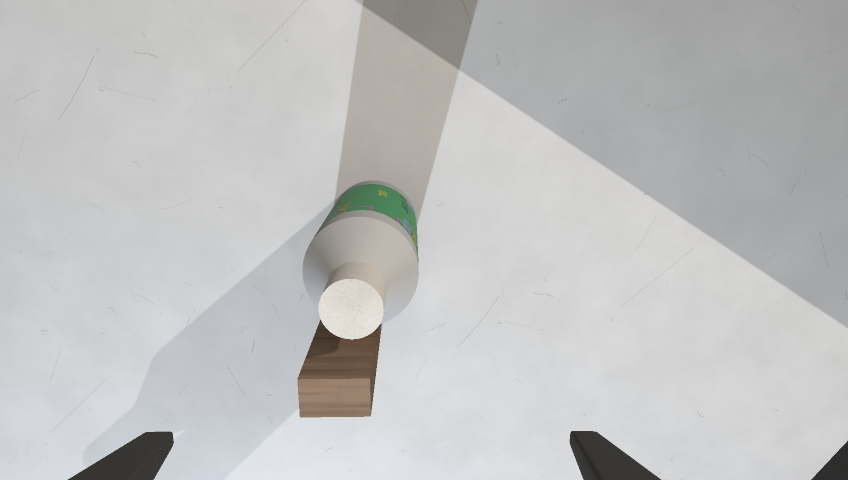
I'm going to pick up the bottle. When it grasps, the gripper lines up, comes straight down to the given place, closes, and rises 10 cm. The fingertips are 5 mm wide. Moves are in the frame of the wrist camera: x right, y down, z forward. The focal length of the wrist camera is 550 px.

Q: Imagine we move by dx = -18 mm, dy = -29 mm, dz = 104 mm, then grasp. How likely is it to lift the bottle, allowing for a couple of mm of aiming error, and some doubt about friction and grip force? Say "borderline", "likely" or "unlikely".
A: likely

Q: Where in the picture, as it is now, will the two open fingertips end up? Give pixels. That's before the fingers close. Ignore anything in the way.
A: (237, 294) and (472, 295)

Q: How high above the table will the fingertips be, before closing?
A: 138 mm

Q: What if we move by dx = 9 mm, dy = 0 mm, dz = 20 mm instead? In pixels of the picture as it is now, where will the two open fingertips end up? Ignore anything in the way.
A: (231, 414) and (580, 414)

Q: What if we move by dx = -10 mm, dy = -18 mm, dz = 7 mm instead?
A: (147, 367) and (528, 367)

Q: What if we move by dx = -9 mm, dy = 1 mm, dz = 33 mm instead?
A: (192, 406) and (518, 406)
